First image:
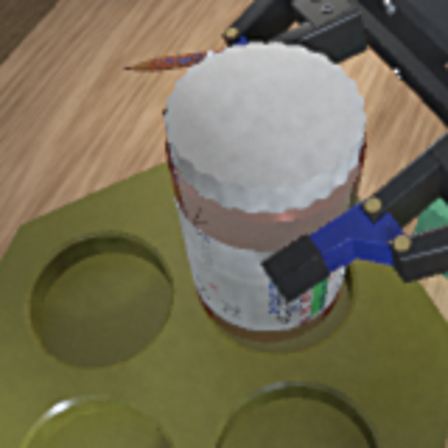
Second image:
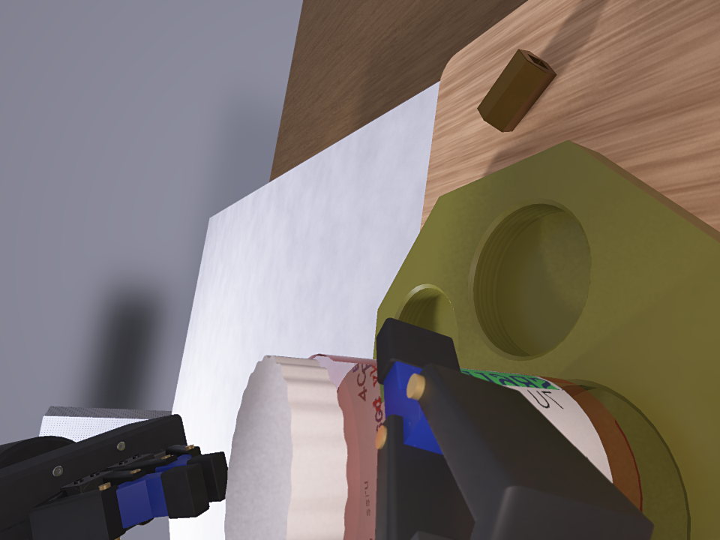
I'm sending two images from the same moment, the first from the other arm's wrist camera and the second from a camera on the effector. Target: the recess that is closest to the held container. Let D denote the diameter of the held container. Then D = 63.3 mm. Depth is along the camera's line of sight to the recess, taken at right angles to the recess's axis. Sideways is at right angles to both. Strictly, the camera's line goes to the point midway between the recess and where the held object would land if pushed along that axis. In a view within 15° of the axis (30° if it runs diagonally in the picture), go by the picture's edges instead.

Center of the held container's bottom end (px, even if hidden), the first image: (268, 276)
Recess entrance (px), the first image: (278, 282)
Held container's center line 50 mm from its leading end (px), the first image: (267, 211)
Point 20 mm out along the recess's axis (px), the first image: (278, 259)
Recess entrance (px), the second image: (579, 485)
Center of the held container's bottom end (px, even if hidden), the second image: (556, 472)
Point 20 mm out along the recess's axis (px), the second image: (537, 487)
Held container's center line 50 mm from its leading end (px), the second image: (436, 474)
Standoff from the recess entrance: 8.0 mm
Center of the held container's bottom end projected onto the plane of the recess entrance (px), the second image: (572, 471)
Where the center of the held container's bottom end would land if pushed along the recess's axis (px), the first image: (268, 285)
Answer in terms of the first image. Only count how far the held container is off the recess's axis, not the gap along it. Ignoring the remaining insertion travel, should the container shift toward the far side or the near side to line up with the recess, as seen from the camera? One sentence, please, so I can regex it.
It should shift toward the far side.
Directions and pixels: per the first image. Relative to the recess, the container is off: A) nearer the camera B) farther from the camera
A
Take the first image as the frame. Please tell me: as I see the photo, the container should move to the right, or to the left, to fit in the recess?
To the right
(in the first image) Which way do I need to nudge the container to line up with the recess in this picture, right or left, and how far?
Right, 4.3 mm
